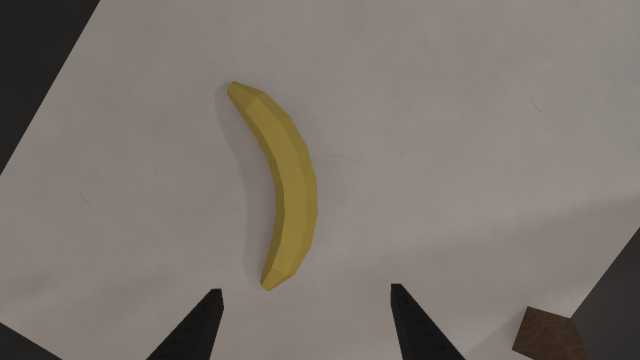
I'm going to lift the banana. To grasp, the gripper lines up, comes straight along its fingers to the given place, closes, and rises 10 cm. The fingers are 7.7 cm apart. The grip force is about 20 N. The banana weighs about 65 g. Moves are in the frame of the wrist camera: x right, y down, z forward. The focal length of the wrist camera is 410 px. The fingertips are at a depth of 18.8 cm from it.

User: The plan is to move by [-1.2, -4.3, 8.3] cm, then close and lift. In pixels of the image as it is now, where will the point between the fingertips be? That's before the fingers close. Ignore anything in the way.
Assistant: [292, 194]

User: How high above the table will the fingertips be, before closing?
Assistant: 2.8 cm

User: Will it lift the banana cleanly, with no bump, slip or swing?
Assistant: No
